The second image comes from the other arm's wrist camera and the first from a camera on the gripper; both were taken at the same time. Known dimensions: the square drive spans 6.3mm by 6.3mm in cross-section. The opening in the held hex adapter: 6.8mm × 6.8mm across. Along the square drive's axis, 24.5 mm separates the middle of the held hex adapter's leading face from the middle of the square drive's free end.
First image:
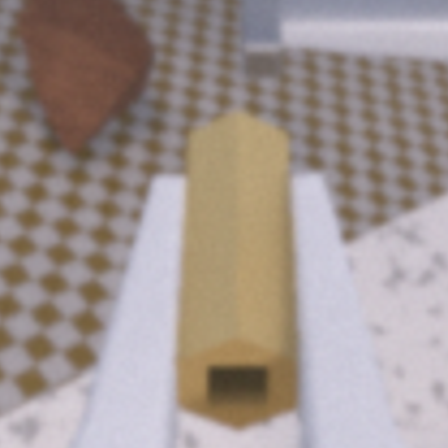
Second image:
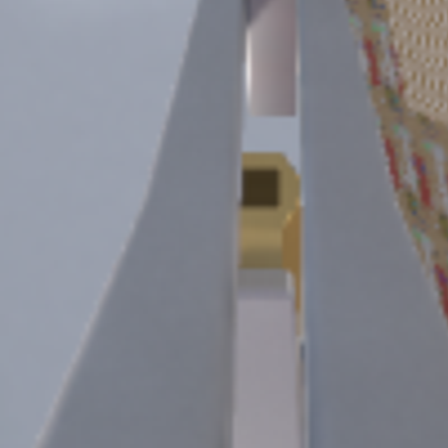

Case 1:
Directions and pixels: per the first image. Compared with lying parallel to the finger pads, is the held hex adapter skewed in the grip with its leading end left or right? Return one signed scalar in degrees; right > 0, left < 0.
0
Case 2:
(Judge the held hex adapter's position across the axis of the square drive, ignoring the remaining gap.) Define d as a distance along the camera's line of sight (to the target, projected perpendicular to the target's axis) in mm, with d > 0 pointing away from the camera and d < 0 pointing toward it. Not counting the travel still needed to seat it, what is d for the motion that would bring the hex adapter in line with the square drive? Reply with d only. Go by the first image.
2.5
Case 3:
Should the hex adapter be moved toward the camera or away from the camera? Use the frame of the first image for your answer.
away from the camera
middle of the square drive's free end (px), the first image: (262, 64)
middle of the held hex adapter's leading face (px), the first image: (238, 153)
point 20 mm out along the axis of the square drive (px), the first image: (264, 146)
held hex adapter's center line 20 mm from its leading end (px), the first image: (238, 260)
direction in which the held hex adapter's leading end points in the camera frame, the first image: [0.02, -0.54, 0.84]
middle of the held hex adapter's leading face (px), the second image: (256, 188)
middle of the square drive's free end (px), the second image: (272, 99)
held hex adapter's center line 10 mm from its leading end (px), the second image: (257, 228)
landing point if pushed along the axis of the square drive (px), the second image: (254, 77)
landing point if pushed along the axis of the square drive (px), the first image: (238, 51)
